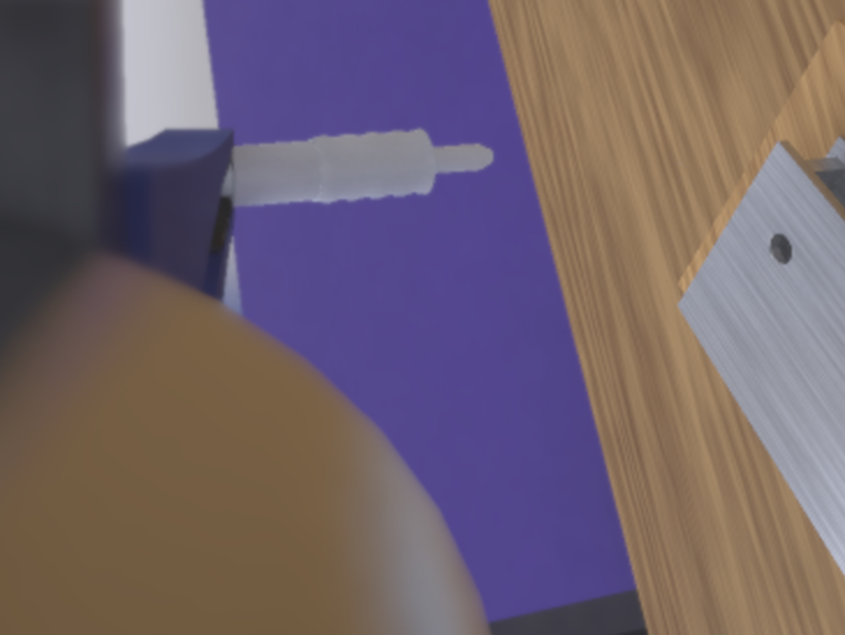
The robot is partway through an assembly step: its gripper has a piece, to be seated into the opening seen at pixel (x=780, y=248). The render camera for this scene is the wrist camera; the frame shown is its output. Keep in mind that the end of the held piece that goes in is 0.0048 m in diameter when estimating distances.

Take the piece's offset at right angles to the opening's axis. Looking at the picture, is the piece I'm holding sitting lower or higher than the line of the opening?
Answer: higher
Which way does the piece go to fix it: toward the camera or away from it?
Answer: Toward the camera, 16 mm.
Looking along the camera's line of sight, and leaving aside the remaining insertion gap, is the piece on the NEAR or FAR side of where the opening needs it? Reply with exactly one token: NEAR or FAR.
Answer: FAR
